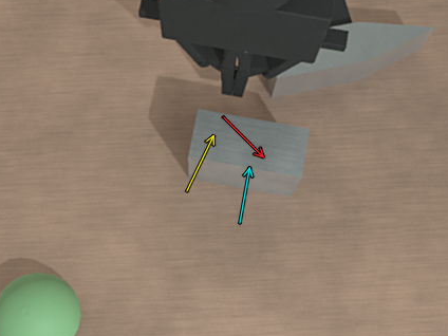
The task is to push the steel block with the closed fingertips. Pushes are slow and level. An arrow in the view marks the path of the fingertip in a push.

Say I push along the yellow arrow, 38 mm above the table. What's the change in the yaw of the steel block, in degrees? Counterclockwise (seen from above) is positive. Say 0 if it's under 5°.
-30
